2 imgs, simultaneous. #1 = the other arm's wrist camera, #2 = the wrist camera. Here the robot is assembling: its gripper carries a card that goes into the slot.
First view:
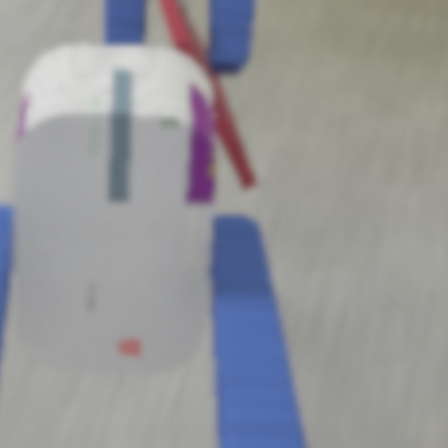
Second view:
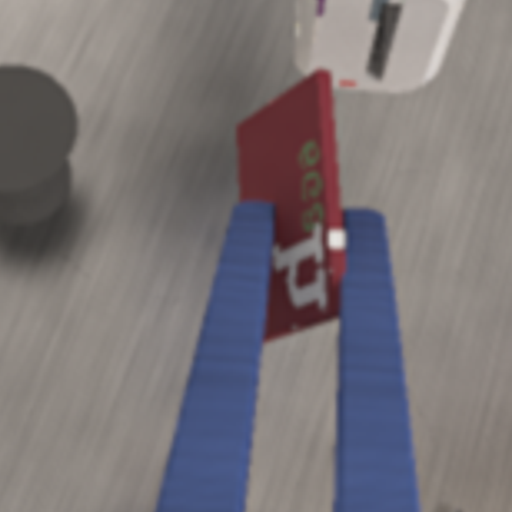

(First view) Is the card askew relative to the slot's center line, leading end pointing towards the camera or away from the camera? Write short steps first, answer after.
Leading end at [217, 117]
30 mm back along its center line: [182, 17]
If it were straight, that would be at [209, 4]
The difference has a component of 11.1 px away from the camera
At about 6.04 px/mm, that's 11.1 / 6.04 = 1.8 mm
Its back end leans asin(1.8 / 30) = 3° that way, so its leading end points towards the camera
Final answer: towards
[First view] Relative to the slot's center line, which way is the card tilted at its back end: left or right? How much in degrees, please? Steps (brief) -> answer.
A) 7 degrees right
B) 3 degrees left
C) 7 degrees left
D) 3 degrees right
Leading end at [217, 117]
30 mm back along its center line: [182, 17]
If it were straight, that would be at [209, 4]
The difference has a component of 26.5 px left
At about 6.85 px/mm, that's 26.5 / 6.85 = 3.9 mm
Its back end leans asin(3.9 / 30) = 7° that way, so its leading end points right
Final answer: C
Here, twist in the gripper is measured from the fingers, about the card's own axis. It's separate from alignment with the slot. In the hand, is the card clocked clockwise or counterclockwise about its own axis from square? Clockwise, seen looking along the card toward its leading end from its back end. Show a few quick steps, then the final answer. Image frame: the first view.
Across its leading end, its midline runs from [209, 121] to [224, 114]
Square in the fingers, that would run from [209, 117] to [225, 118]
So it's rolled about 29° clockwise
Final answer: clockwise
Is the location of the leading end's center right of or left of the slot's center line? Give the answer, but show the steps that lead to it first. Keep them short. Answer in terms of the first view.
Leading end at [217, 117], slot at [106, 170]
Gap along the axis ≈ 10.2 mm
Pushed straight in, it lands at [220, 164]
Its miss has a component of 114.4 px right
Scale that way ≈ 8.23 px/mm
Offset = 114.4 / 8.23 = 13.9 mm
Final answer: right
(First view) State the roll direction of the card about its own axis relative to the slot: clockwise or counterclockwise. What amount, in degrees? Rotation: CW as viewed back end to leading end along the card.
26 degrees clockwise
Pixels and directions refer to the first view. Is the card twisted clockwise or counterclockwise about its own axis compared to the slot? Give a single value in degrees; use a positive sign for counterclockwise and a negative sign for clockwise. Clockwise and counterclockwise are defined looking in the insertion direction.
-26
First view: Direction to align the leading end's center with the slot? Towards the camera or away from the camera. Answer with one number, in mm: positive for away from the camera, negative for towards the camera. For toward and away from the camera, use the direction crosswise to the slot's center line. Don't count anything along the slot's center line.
0.8
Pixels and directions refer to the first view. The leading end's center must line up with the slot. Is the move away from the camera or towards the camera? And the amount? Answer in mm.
0.8 mm away
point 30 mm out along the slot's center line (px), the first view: [112, 45]
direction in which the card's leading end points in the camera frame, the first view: [0.07, 0.46, -0.88]
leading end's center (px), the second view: [280, 98]
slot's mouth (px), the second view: [381, 45]
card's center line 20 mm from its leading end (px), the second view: [289, 240]
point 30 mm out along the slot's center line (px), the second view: [374, 247]
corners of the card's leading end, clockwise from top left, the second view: [235, 124], [317, 67], [331, 69], [248, 126]
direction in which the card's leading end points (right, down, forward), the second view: [-0.06, -0.94, 0.33]
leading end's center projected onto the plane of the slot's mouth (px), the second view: [285, 32]
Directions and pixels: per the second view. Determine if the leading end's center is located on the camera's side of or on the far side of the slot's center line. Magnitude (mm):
2.3 mm to the camera's side
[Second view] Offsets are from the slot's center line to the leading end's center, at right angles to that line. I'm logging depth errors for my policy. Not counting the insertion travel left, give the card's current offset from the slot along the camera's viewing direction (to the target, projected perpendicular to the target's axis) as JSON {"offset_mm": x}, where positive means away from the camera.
{"offset_mm": -2.3}
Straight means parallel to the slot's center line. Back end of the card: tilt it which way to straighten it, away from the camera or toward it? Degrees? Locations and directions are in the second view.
Toward the camera, 4°
